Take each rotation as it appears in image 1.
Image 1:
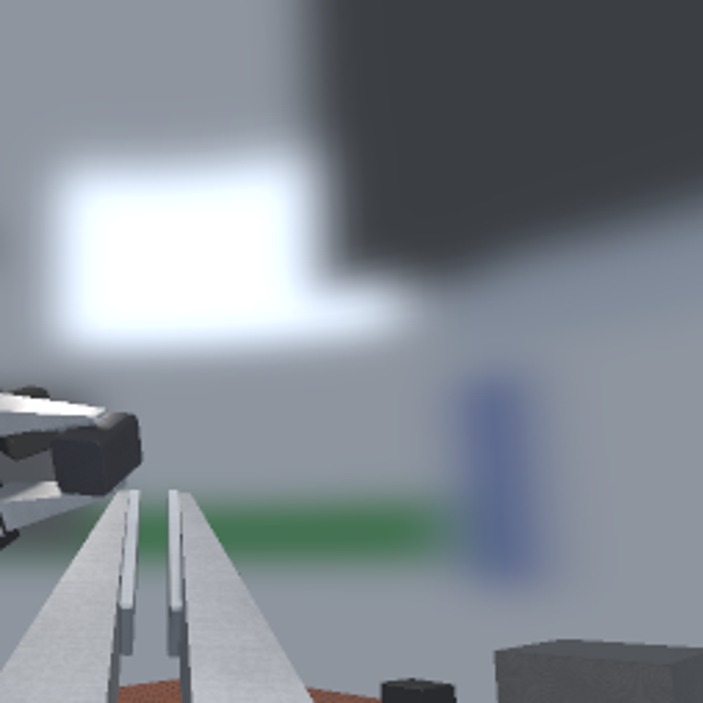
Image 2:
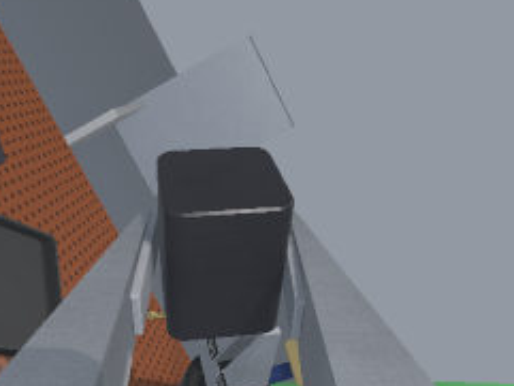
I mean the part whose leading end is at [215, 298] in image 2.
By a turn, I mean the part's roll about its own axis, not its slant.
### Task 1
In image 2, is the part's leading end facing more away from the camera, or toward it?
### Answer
away

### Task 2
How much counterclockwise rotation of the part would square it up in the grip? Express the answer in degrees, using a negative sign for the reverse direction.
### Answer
10.4

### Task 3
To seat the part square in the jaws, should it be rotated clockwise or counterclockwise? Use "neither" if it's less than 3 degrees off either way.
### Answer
counterclockwise
